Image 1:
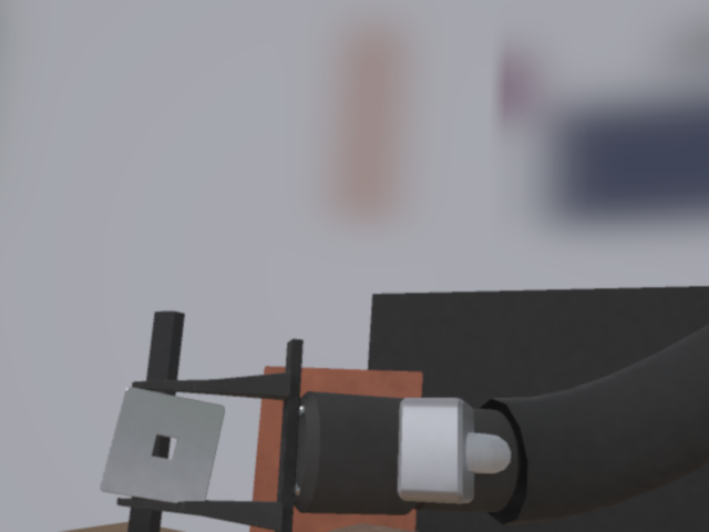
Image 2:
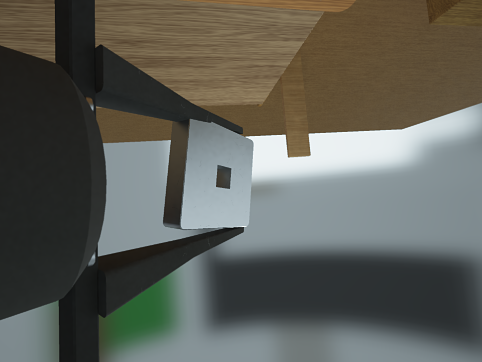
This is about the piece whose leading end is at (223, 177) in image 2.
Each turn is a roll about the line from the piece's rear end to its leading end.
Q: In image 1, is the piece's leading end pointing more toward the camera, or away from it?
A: toward
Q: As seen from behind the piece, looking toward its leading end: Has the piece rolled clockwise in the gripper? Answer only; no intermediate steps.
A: no
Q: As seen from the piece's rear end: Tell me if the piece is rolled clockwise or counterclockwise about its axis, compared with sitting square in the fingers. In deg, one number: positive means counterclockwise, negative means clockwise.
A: 7
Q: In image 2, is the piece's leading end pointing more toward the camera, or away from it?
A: toward
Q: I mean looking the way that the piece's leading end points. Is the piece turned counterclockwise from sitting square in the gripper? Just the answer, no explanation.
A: yes
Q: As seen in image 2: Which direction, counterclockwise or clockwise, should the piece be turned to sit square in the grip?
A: counterclockwise
